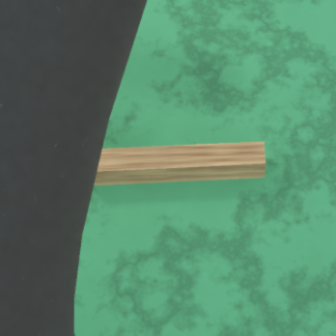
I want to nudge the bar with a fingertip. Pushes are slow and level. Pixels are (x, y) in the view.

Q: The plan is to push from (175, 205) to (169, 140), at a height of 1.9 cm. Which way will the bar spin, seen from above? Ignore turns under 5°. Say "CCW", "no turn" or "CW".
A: CW
